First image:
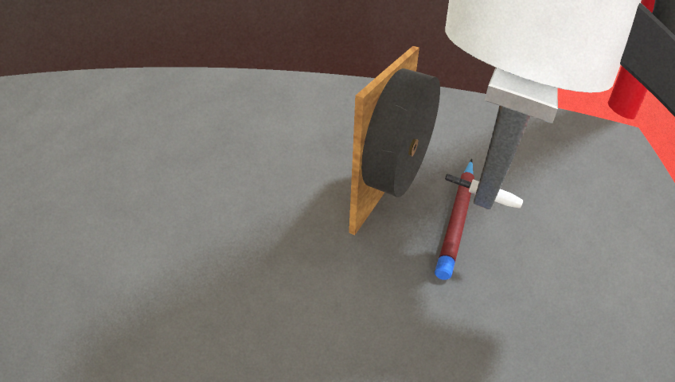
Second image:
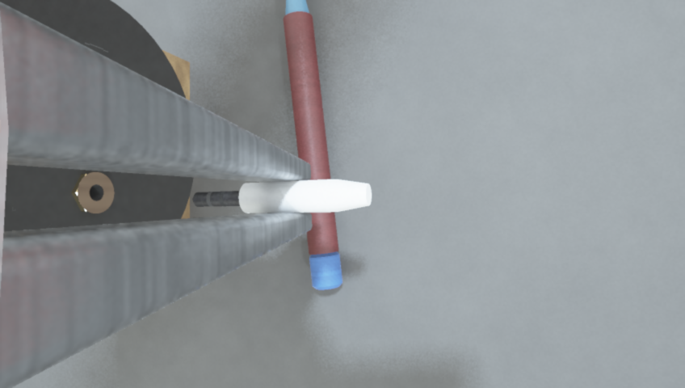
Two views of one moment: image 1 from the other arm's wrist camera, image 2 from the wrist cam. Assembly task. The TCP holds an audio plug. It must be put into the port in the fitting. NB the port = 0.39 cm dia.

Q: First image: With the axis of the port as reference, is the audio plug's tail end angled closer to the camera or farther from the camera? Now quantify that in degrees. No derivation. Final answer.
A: 1° farther
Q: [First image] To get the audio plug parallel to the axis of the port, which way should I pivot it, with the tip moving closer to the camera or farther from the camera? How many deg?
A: 1° farther
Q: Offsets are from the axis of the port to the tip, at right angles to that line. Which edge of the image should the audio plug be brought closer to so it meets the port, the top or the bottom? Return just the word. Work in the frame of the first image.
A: top
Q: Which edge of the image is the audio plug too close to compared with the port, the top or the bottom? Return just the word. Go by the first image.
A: bottom
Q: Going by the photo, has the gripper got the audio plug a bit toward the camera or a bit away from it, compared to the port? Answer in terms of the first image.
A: A bit away from the camera, 4.6 mm.
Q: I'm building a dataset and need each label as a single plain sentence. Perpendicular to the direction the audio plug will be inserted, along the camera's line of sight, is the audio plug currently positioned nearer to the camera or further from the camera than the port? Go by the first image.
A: It is positioned further from the camera.
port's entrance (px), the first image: x=414, y=147
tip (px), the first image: x=445, y=176
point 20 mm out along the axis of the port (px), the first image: x=450, y=160
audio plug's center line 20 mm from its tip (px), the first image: x=481, y=189
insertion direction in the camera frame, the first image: [-0.87, -0.35, 0.35]
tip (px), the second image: x=196, y=199
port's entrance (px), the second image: x=96, y=192
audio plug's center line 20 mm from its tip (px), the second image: x=270, y=197
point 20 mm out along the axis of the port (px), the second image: x=166, y=191
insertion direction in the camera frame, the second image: [-0.95, 0.01, 0.32]
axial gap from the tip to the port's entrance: 20.0 mm
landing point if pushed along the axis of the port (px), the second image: x=130, y=199
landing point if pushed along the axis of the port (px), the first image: x=411, y=164
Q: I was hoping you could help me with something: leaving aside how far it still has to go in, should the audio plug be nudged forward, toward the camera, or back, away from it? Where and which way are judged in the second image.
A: forward
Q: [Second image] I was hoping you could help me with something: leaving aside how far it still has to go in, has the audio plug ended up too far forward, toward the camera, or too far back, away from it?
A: back
